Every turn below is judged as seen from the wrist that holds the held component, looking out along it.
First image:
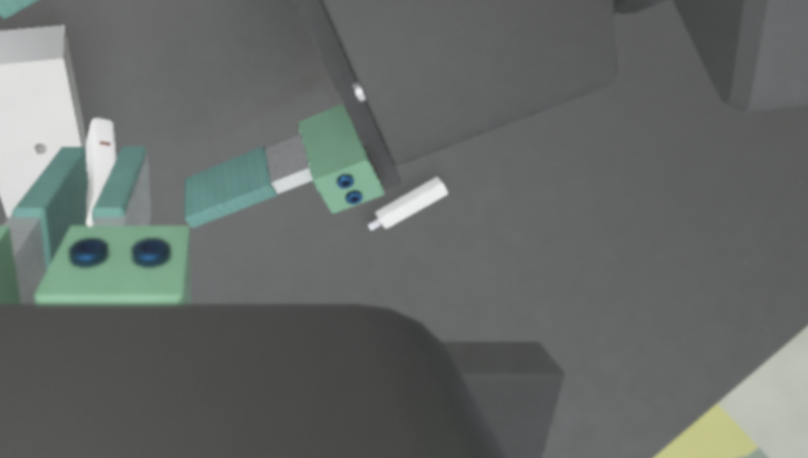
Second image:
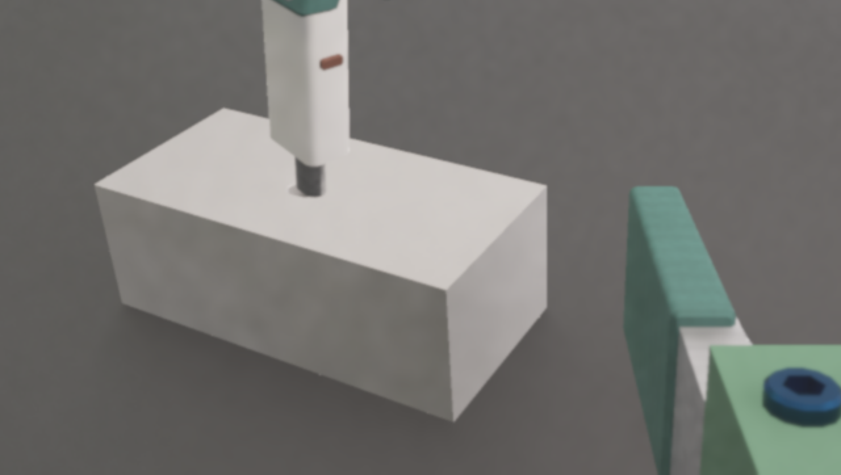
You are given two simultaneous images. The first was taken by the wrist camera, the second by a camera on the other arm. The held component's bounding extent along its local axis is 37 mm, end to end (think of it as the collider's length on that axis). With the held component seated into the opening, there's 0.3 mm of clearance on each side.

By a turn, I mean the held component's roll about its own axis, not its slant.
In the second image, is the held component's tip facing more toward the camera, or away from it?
Away
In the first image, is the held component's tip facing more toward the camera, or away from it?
Away
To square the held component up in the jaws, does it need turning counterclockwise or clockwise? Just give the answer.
Counterclockwise
